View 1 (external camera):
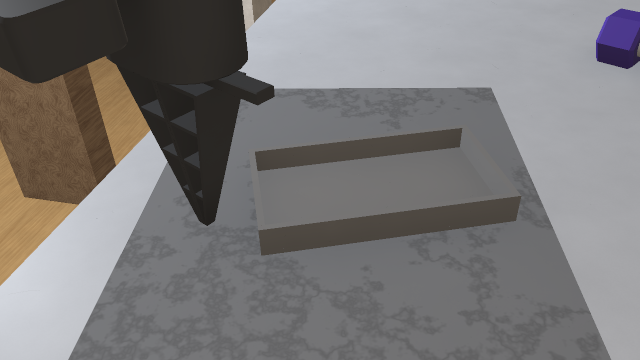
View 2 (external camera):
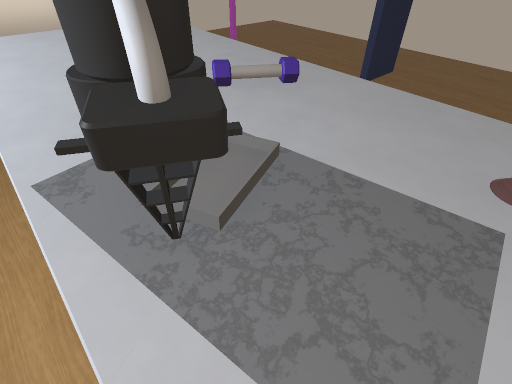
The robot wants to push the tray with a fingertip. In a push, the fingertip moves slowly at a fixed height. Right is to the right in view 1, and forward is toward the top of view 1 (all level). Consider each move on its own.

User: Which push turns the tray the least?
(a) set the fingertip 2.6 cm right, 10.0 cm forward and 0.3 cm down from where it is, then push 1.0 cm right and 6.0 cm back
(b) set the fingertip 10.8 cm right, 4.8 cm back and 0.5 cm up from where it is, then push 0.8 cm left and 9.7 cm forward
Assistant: (b)

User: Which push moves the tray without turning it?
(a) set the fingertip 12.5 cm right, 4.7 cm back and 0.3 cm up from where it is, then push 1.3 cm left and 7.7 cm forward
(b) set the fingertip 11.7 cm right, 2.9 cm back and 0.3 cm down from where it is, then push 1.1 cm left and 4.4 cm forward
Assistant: (b)

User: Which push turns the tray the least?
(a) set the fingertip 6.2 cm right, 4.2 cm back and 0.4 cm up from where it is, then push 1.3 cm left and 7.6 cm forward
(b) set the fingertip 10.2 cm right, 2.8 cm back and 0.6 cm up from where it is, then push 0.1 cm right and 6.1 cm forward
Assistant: (b)
